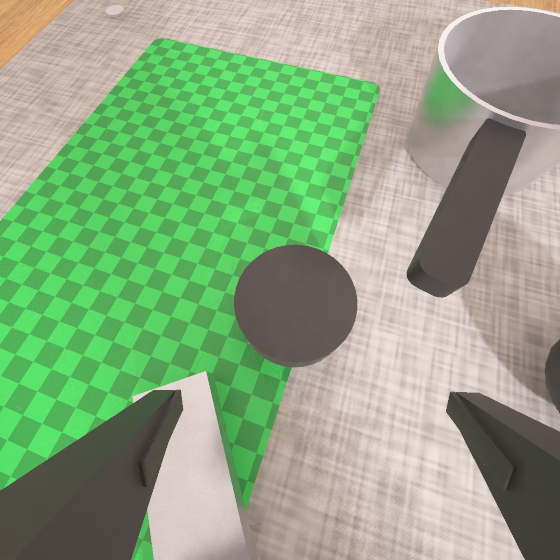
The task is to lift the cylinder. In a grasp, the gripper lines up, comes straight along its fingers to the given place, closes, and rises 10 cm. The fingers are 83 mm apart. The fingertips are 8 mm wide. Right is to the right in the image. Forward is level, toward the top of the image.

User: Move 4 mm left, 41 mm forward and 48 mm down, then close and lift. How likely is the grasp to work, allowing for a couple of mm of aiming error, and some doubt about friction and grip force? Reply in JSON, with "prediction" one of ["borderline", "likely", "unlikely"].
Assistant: {"prediction": "borderline"}

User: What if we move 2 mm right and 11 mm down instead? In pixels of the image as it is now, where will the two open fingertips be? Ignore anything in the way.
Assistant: (197, 398) and (436, 400)

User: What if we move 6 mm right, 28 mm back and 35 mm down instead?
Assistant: (218, 476) and (430, 478)

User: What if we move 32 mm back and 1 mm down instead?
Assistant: (168, 524) and (471, 528)

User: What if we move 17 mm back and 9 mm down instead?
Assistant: (184, 456) and (444, 458)

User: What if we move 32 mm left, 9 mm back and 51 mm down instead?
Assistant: (147, 418) and (324, 420)

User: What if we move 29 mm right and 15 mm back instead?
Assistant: (273, 453) and (556, 456)

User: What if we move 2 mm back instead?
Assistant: (181, 407) and (448, 409)
